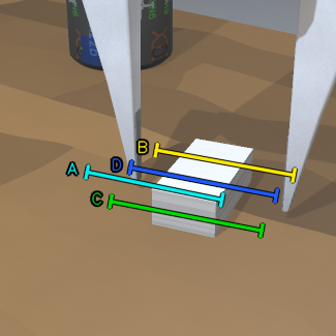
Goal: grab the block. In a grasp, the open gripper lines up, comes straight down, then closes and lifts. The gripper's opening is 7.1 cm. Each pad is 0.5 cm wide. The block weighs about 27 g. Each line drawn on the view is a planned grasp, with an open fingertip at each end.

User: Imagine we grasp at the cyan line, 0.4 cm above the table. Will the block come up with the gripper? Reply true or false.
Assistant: false
